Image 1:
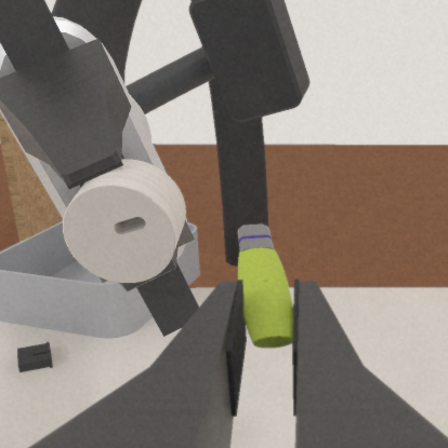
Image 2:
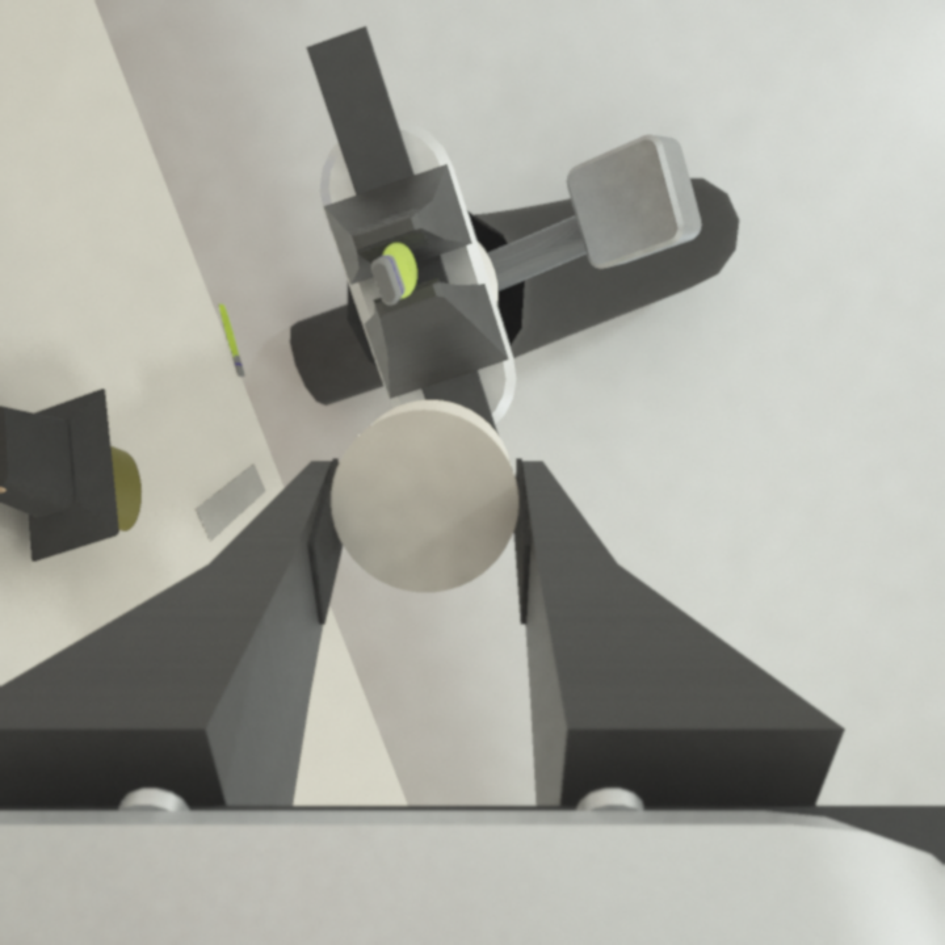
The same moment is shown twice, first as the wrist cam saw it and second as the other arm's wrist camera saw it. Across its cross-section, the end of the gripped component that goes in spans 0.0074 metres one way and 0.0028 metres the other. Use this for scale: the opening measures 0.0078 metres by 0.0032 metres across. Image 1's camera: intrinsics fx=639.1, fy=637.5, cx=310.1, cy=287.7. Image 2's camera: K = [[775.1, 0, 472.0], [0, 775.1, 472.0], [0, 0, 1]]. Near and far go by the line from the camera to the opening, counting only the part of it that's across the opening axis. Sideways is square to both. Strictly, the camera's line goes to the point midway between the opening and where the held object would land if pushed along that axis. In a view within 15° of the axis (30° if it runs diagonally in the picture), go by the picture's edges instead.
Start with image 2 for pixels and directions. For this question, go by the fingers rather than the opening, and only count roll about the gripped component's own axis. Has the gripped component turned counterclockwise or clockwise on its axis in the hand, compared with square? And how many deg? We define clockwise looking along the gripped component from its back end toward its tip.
0.0°

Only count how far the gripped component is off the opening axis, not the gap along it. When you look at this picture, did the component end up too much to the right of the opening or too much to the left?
left

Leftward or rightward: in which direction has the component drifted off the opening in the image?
Leftward

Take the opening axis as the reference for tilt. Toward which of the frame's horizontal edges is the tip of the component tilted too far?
Toward the bottom edge

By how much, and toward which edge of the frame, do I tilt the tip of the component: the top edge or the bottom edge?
8.8° toward the top edge

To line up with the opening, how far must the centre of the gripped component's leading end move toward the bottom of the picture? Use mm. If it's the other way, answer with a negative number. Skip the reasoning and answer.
27.7

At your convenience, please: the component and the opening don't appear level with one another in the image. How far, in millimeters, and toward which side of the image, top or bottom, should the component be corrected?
Toward the bottom, 27.7 mm

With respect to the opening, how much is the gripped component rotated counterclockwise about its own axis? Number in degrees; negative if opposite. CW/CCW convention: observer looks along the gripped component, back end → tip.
-18.3
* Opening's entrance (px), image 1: x=129, y=225
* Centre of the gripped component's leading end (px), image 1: x=253, y=229
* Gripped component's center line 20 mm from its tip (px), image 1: x=260, y=268
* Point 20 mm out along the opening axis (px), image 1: x=107, y=268
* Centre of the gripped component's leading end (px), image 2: x=384, y=283
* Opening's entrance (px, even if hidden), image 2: x=441, y=459
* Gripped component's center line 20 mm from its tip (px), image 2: x=396, y=272
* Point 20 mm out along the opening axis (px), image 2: x=446, y=442
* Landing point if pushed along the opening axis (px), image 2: x=382, y=282
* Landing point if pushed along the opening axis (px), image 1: x=253, y=225
